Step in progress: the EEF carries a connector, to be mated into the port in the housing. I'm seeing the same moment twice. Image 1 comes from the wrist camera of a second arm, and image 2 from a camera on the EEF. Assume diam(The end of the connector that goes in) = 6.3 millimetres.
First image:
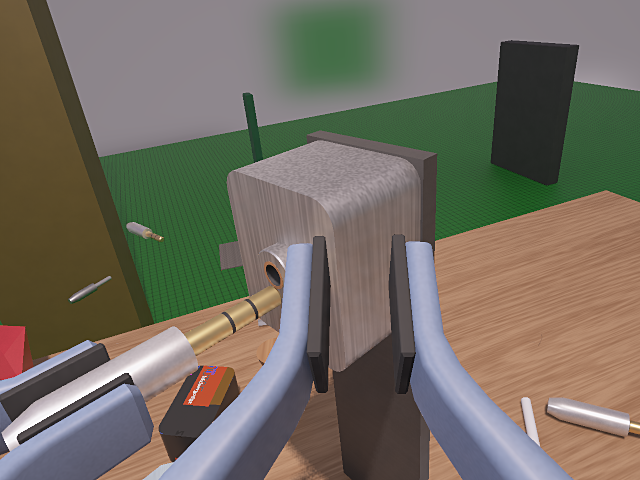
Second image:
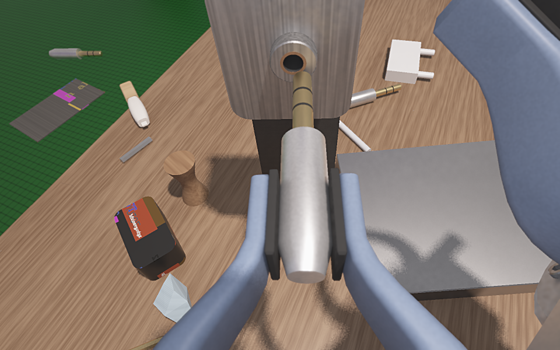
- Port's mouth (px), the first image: (273, 275)
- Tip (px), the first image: (276, 294)
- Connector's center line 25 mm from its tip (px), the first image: (201, 338)
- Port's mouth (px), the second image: (293, 63)
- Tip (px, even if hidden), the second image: (302, 77)
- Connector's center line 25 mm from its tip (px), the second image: (303, 129)
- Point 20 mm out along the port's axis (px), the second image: (291, 103)
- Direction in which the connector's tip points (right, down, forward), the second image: [0.04, -0.80, 0.60]
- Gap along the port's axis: 1.9 mm
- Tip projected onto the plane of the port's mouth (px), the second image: (302, 74)
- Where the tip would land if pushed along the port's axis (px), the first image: (281, 291)
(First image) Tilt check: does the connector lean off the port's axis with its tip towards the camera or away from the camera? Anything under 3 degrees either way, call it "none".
none
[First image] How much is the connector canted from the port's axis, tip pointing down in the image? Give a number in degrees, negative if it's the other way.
-1
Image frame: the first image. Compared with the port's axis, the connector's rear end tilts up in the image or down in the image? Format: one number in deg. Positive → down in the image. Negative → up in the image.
1
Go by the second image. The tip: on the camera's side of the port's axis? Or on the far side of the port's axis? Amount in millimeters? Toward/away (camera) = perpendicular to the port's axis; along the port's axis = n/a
4.2 mm to the far side
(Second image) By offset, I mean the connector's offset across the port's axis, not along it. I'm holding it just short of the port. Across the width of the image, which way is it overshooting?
To the right.
